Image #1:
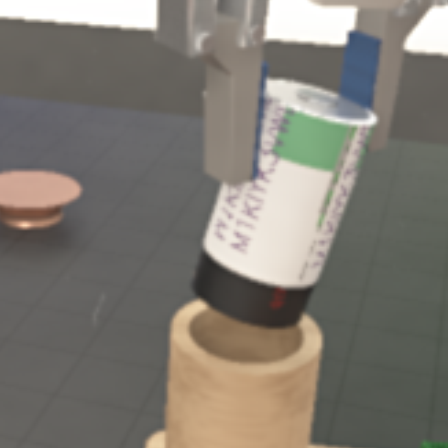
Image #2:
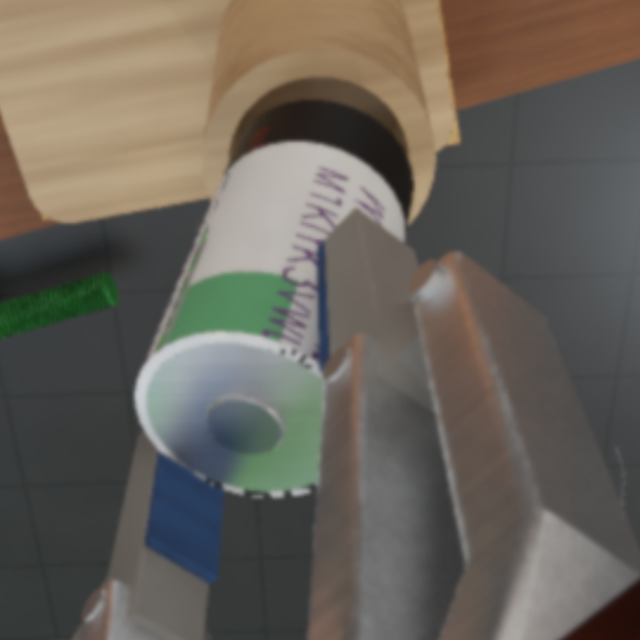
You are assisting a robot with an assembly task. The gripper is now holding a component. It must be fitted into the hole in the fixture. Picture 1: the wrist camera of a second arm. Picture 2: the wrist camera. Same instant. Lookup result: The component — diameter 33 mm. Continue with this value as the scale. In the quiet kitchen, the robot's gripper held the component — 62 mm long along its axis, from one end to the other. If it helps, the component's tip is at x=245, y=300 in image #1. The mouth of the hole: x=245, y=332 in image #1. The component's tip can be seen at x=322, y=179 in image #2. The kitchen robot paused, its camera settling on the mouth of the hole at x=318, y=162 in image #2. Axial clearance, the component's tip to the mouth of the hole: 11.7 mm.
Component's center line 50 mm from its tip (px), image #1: x=302, y=138
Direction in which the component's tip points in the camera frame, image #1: [-0.23, 0.89, 0.39]
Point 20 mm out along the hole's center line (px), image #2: x=320, y=211
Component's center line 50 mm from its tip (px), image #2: x=262, y=369
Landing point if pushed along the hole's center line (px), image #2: x=321, y=152
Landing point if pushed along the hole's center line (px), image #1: x=242, y=335
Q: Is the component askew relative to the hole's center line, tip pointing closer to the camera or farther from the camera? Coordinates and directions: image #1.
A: Closer
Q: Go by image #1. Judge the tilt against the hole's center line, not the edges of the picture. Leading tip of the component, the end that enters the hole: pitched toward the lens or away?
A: Toward the lens
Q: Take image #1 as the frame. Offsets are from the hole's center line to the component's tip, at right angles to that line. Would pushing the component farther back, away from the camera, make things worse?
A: No
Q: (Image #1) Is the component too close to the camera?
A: Yes.
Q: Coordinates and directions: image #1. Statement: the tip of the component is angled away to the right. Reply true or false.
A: false
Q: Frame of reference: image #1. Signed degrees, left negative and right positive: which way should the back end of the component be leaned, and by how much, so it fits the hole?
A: -13°
